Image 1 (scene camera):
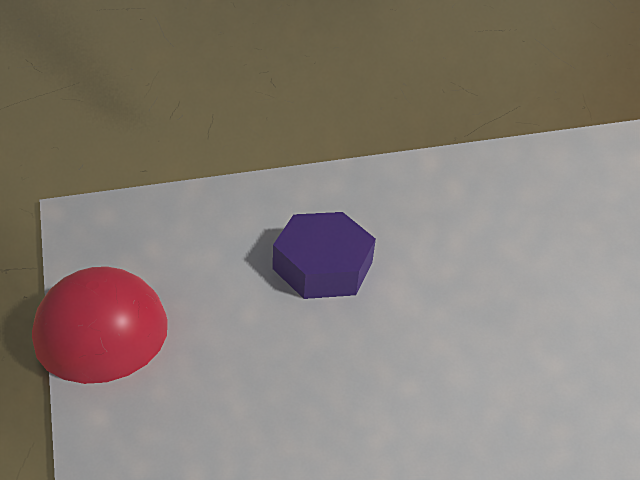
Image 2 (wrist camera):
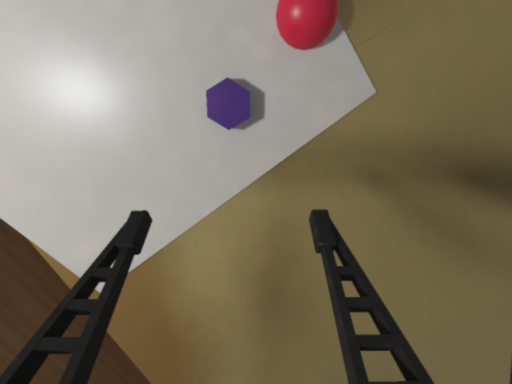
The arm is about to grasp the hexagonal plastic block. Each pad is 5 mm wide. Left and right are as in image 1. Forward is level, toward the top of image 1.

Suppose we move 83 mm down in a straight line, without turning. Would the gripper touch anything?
No.
